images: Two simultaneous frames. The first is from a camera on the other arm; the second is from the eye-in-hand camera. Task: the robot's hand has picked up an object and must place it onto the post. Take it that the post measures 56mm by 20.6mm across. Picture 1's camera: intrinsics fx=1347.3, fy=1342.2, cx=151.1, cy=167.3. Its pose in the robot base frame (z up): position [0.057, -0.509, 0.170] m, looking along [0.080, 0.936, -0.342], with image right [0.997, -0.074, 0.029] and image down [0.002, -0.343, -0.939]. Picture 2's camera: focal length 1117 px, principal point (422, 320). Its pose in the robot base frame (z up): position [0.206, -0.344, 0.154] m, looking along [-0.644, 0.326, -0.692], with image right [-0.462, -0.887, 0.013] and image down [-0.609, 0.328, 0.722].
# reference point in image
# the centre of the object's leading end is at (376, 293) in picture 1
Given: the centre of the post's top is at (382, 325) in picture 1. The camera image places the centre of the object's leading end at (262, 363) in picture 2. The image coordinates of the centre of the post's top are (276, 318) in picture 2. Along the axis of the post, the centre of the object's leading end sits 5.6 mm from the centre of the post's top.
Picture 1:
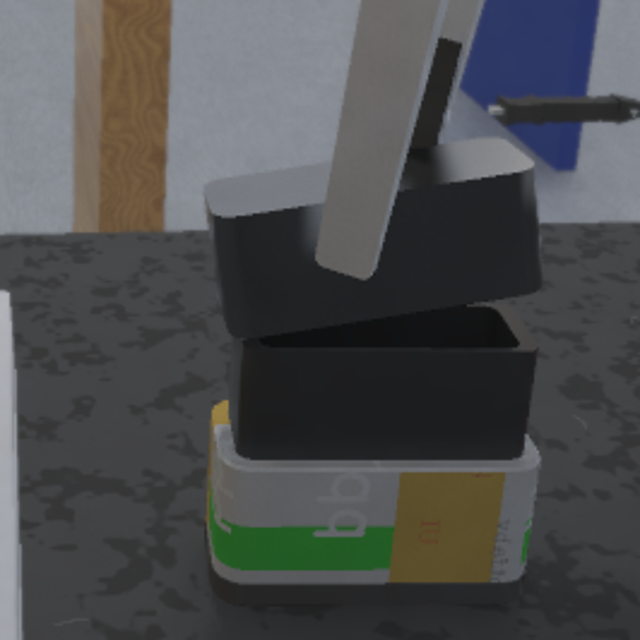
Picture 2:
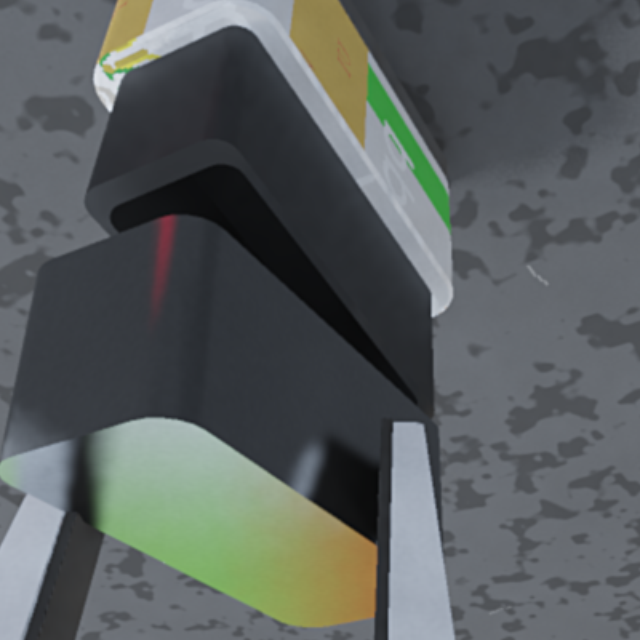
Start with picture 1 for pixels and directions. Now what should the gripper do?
Swing the object's back end 10.3° right, pivoting on its leading end. Move the object 2 mm right and 2 mm to the near side. Then guide it straight on.

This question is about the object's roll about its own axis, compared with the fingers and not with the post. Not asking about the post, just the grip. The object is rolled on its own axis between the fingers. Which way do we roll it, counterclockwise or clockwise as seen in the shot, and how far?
Clockwise, 27.8°

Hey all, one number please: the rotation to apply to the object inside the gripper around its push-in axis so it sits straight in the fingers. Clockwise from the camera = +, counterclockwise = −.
27.8°
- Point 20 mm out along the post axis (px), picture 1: (392, 230)
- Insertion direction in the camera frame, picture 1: [-0.03, 0.94, 0.34]
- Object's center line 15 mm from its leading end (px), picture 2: (255, 471)
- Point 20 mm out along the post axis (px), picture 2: (263, 443)
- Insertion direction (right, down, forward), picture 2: [-0.01, -0.72, 0.69]
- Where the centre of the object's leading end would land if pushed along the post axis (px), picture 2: (265, 330)
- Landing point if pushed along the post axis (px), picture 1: (373, 320)
